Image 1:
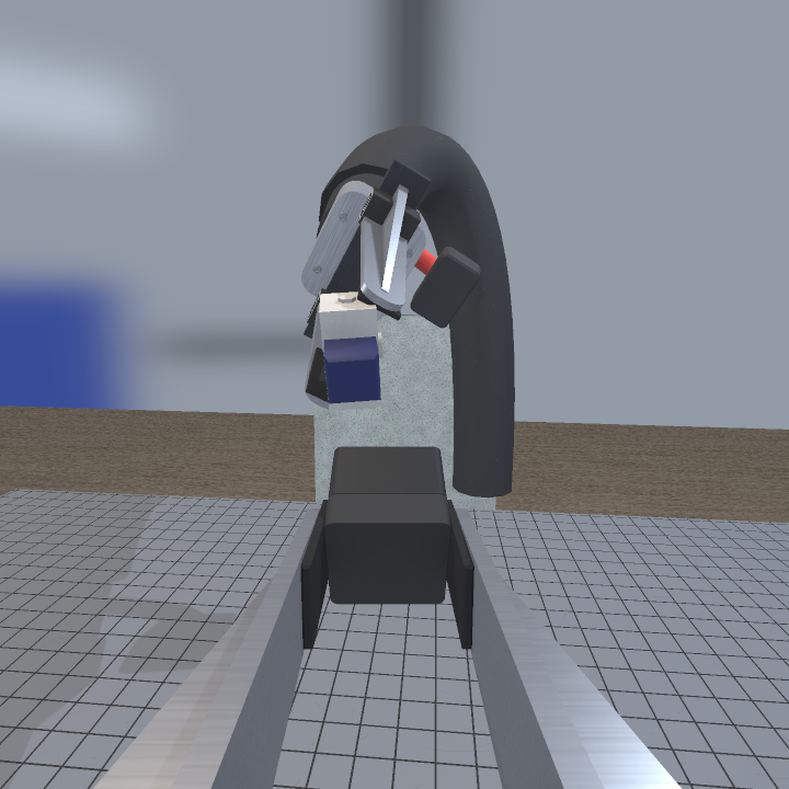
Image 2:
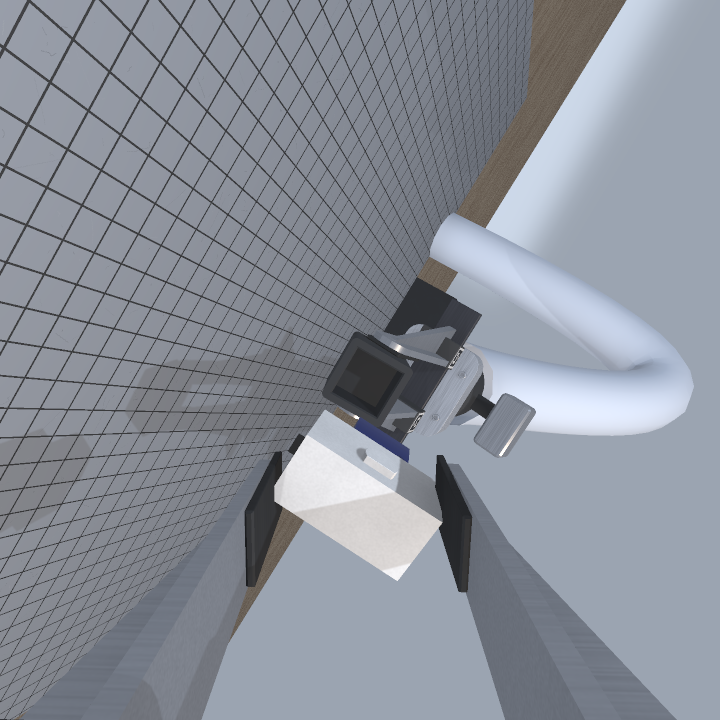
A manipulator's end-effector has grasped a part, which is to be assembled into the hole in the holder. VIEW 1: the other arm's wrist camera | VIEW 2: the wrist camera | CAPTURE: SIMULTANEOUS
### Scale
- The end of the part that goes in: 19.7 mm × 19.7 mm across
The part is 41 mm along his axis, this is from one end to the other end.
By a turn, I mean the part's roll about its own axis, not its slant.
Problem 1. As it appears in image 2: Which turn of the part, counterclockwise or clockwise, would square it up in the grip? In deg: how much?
31° counterclockwise
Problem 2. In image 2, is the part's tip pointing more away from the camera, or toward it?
Away
